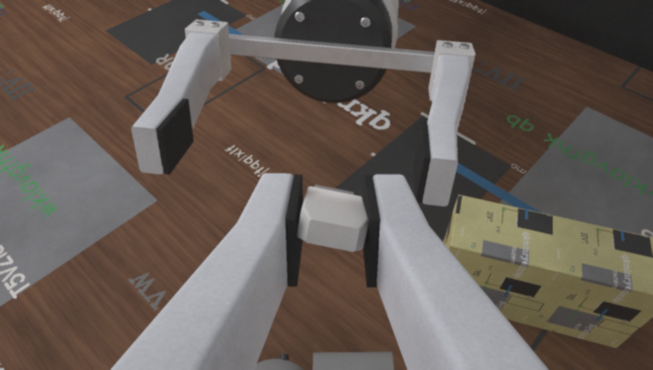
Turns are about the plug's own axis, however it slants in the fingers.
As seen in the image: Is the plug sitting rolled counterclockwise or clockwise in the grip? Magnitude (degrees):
11 degrees clockwise
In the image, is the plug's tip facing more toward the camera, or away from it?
Away
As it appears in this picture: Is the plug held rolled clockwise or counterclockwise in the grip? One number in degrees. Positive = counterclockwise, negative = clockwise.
-11
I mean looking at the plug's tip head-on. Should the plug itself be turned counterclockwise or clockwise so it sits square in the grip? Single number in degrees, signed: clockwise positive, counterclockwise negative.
11
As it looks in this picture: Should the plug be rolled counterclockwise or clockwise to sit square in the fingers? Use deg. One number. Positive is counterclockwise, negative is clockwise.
11
